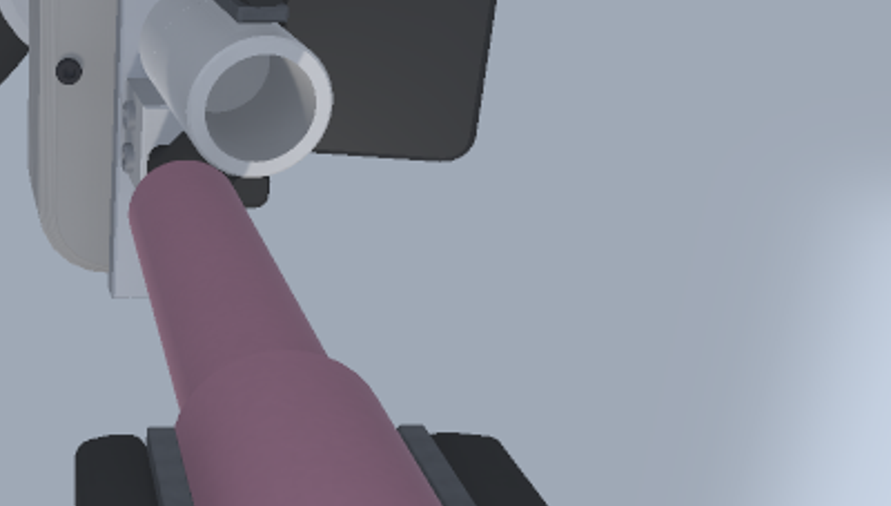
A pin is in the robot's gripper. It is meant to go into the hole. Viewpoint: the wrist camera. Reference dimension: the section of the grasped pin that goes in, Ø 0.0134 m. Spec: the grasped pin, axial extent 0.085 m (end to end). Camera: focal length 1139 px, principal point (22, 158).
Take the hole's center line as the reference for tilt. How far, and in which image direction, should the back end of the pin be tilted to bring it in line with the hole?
4.8° to the right
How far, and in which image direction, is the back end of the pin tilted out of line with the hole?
4.8° to the left
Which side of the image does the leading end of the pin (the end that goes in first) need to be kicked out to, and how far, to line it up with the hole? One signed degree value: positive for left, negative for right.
4.8°
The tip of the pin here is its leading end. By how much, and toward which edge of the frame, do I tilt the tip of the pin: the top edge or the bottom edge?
3.3° toward the top edge
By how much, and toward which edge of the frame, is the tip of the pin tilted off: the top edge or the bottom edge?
3.3° toward the bottom edge
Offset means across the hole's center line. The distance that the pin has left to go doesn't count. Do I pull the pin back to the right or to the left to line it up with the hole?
right
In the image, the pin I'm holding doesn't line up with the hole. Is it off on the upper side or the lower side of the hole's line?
lower
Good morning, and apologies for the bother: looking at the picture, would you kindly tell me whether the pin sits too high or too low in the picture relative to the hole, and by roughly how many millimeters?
Too low, by 11.3 mm
